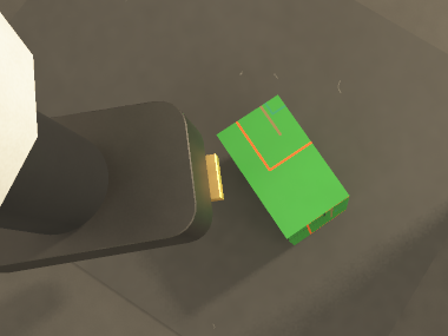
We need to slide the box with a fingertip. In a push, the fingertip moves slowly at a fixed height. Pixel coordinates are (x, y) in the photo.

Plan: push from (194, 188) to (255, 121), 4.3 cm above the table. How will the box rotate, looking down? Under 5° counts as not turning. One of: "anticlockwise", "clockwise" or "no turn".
clockwise
